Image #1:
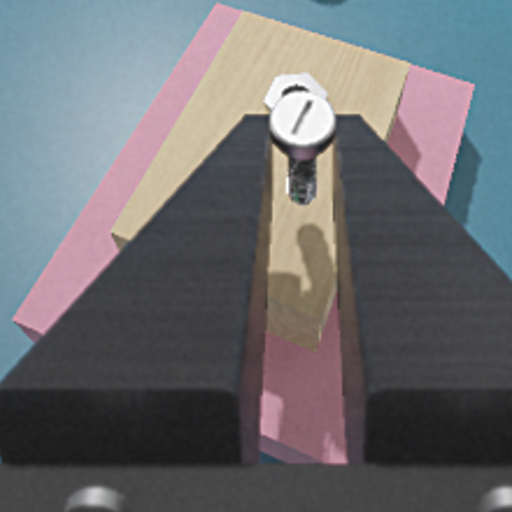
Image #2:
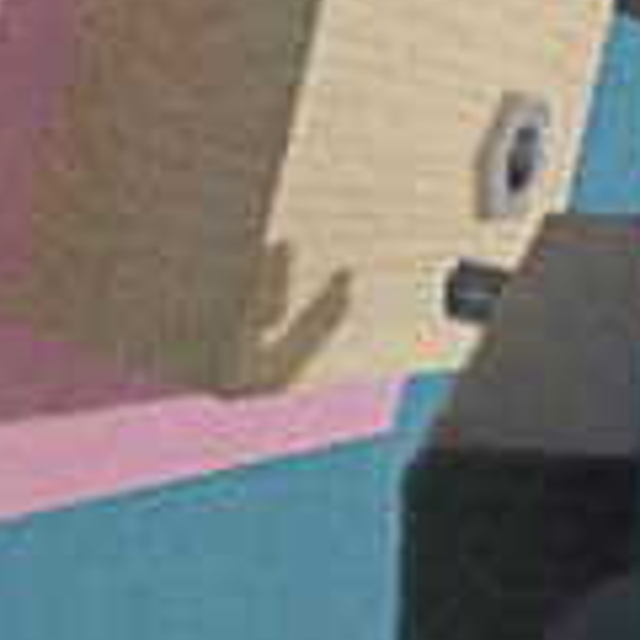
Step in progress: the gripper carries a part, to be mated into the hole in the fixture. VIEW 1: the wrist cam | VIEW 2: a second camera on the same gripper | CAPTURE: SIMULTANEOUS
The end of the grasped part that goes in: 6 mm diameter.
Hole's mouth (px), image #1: (296, 97)
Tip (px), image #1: (302, 192)
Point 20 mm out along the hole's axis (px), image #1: (299, 44)
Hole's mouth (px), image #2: (521, 159)
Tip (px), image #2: (456, 287)
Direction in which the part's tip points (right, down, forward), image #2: [-0.86, -0.15, 0.48]
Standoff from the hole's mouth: 7.0 mm
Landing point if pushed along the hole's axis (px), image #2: (386, 265)
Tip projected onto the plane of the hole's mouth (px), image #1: (301, 208)
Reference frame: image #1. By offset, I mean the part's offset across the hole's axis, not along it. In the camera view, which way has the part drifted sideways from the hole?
To the right
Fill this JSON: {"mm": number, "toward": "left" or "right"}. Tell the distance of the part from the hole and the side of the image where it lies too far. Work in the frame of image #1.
{"mm": 2.7, "toward": "right"}
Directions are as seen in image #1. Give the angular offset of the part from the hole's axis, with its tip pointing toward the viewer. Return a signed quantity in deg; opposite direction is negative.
0
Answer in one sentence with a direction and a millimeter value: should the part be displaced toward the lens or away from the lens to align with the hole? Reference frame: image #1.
It should be displaced 28.2 mm away from the lens.
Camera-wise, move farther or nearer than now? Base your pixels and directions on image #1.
Farther
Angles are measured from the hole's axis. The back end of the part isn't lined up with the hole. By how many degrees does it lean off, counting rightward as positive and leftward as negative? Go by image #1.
-2°
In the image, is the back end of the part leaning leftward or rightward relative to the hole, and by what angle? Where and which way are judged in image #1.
Leftward, 2°
